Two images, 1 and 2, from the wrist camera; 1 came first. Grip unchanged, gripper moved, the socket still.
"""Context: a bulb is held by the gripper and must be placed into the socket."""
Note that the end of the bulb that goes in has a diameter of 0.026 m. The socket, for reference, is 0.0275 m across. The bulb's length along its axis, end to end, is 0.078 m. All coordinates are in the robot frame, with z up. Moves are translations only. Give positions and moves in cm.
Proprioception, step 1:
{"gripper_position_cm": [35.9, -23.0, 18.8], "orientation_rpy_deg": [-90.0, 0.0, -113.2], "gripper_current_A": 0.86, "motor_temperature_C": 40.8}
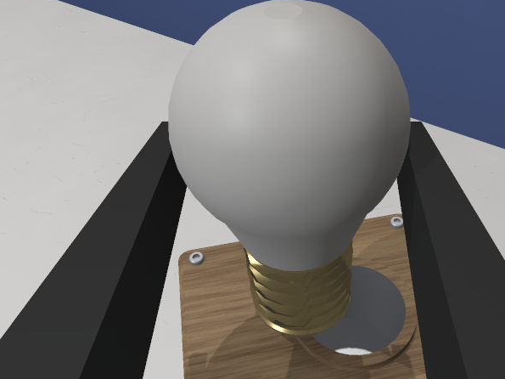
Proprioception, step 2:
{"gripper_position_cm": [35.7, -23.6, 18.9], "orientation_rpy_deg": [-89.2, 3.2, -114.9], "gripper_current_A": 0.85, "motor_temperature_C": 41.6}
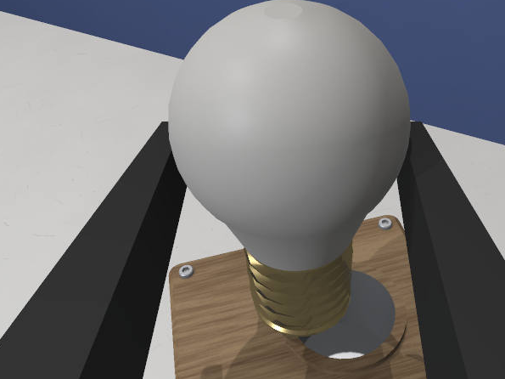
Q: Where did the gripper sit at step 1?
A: [35.9, -23.0, 18.8]

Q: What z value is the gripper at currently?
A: 18.9
